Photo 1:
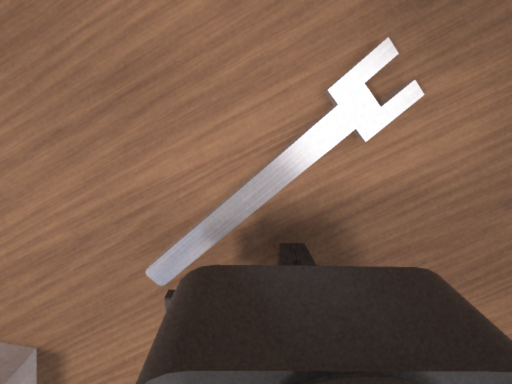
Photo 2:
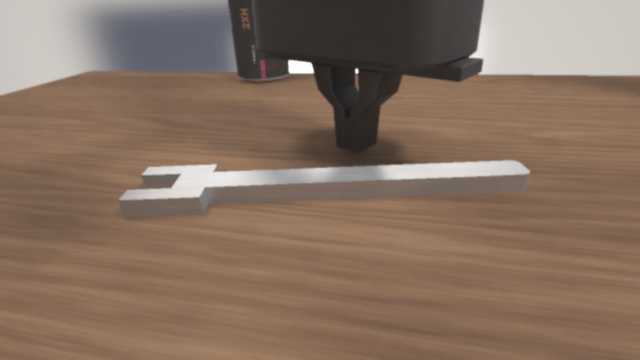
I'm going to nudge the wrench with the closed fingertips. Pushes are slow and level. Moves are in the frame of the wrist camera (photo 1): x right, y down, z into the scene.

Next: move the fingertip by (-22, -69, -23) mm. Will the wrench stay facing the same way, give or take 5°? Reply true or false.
false

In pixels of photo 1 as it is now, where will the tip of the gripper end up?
(253, 131)
